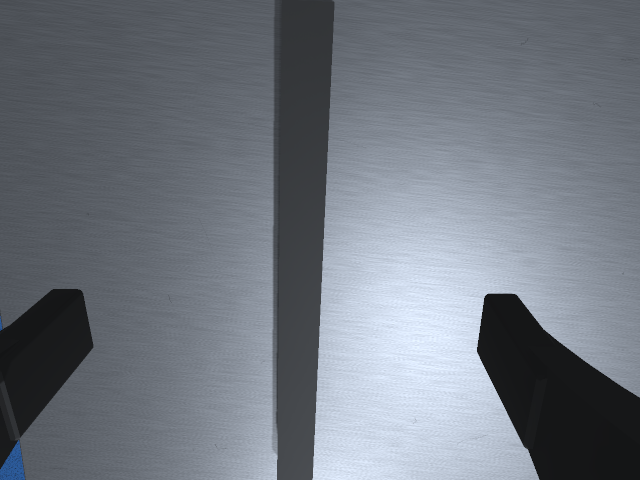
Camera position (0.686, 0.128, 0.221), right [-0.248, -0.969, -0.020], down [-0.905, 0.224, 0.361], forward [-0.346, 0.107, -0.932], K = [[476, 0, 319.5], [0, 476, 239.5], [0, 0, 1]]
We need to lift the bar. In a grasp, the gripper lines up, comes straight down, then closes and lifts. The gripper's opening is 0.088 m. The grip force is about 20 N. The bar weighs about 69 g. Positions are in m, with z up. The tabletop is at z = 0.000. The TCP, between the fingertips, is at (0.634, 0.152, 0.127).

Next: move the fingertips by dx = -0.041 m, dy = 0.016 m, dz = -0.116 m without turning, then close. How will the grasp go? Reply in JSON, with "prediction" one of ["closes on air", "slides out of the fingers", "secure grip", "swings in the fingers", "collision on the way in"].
{"prediction": "secure grip"}
